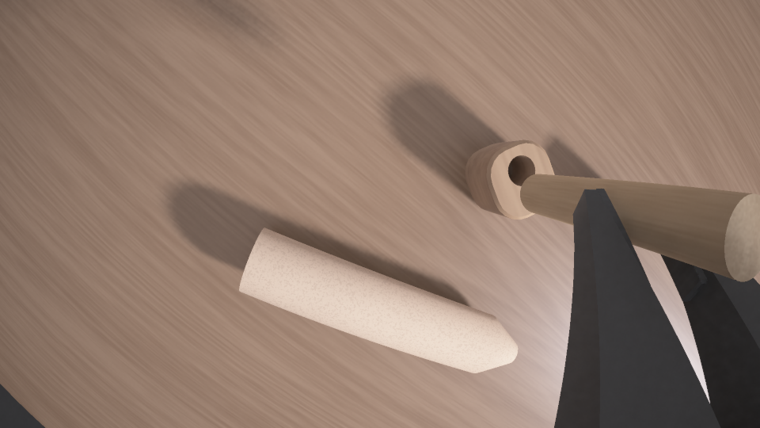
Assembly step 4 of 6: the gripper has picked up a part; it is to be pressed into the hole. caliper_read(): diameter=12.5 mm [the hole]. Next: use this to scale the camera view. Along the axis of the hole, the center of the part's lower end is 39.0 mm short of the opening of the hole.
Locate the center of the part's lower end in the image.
(538, 193)
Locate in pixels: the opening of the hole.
(521, 170)
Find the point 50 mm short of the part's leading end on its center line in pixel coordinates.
(631, 212)
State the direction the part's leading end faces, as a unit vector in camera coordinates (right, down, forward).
[-0.03, -0.12, 0.99]
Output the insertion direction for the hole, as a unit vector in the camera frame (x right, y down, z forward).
[-0.11, -0.12, 0.99]
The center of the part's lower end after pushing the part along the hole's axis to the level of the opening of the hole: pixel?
(492, 186)
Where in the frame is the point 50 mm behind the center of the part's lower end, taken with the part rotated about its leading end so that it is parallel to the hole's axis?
(646, 212)
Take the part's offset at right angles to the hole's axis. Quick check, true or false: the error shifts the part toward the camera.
True
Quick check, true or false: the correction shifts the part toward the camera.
False
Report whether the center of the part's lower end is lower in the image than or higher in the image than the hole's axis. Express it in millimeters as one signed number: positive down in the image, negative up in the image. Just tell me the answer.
7.5
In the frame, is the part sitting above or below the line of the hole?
Below
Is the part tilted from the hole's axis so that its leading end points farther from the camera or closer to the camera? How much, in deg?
Farther, 5 deg
